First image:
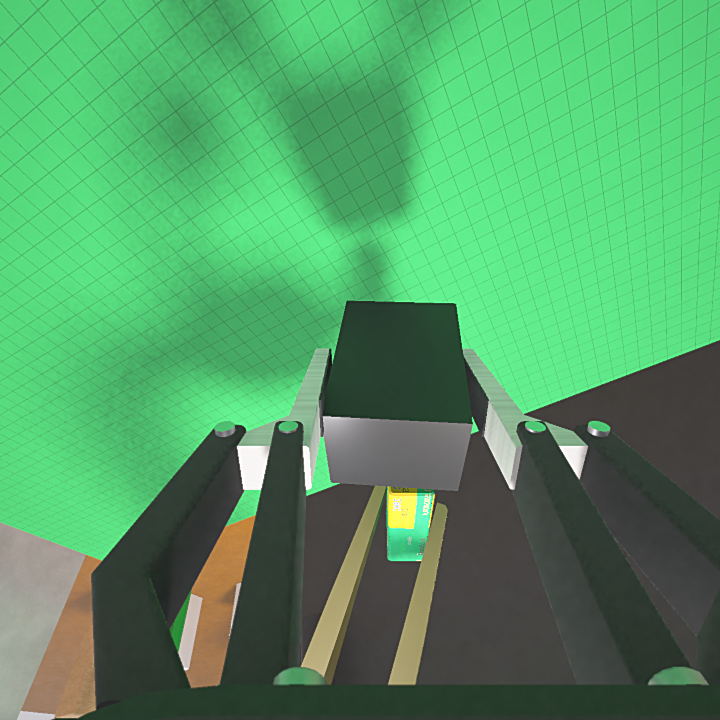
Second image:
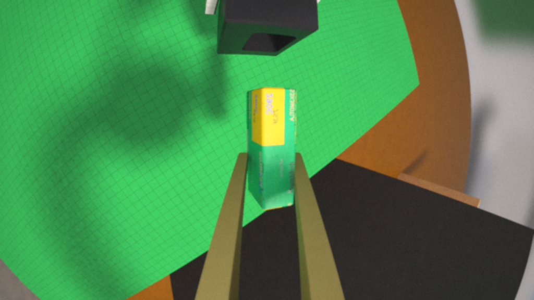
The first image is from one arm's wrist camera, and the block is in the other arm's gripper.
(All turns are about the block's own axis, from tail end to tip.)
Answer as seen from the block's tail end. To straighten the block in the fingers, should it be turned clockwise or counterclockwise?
Counterclockwise
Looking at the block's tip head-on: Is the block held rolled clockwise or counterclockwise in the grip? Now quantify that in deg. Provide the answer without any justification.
Counterclockwise, 21 degrees
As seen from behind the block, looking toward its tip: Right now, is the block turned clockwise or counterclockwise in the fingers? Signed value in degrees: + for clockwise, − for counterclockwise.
21
